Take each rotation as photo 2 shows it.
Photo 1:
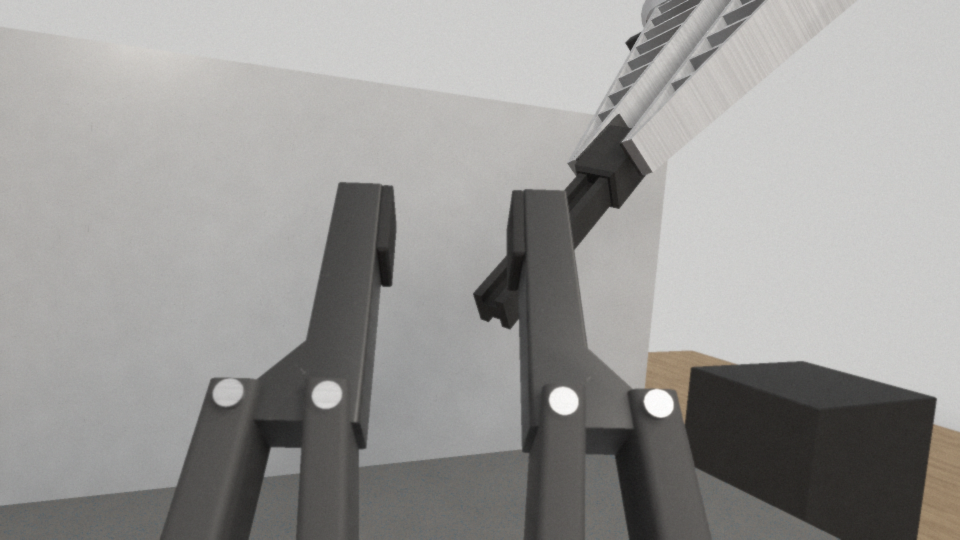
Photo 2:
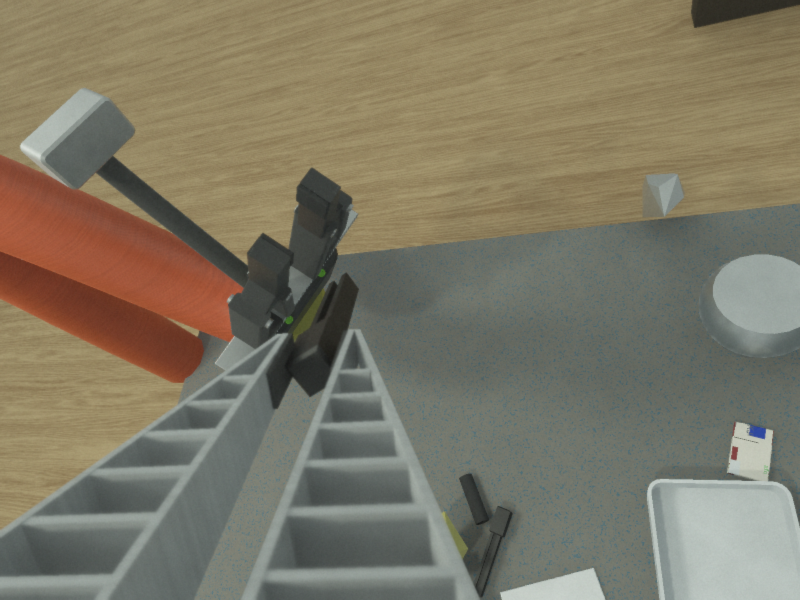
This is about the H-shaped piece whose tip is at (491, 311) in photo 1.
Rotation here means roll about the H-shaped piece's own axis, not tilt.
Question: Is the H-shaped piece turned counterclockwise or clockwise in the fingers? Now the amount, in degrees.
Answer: 29.2 deg counterclockwise
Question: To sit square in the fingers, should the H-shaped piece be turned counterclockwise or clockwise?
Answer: Clockwise
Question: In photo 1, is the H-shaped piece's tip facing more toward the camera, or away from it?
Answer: Toward
